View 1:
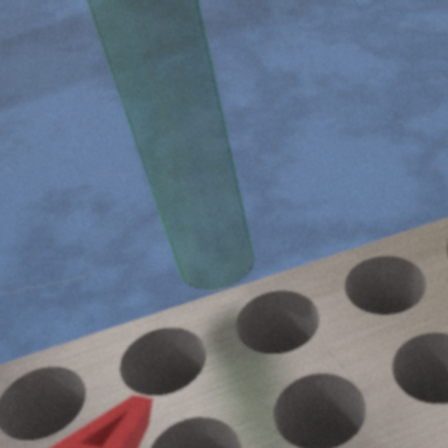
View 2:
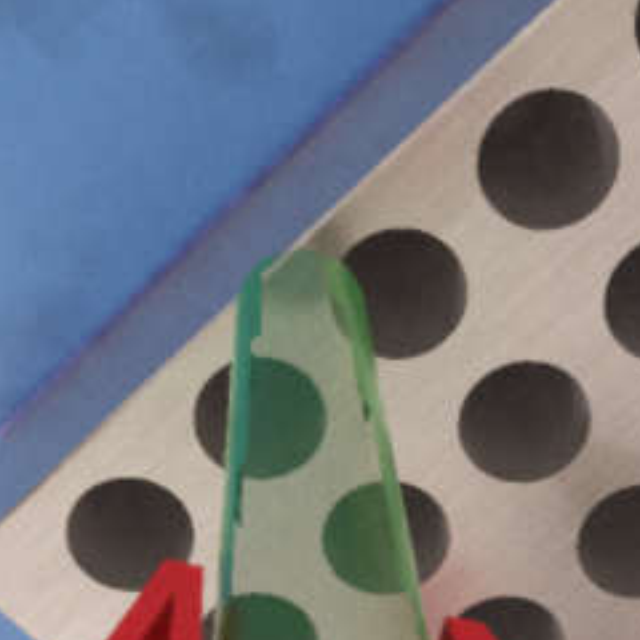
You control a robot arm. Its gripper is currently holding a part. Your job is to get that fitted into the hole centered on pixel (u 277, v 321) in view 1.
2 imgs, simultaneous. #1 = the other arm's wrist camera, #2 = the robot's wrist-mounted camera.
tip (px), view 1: (217, 265)
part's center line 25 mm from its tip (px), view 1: (192, 174)
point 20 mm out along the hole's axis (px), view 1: (265, 258)
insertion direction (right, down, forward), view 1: [0.06, 0.61, 0.79]
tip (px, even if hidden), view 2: (299, 309)
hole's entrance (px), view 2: (398, 294)
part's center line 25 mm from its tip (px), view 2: (304, 377)
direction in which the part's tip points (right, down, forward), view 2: [0.00, -0.39, 0.92]
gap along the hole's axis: 11.9 mm
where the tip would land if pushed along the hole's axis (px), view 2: (298, 282)
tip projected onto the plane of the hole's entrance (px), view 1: (227, 301)
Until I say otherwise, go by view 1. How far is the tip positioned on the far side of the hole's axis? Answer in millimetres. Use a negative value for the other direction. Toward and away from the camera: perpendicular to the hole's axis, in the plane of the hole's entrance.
9.9
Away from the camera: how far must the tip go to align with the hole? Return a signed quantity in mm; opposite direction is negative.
-9.9
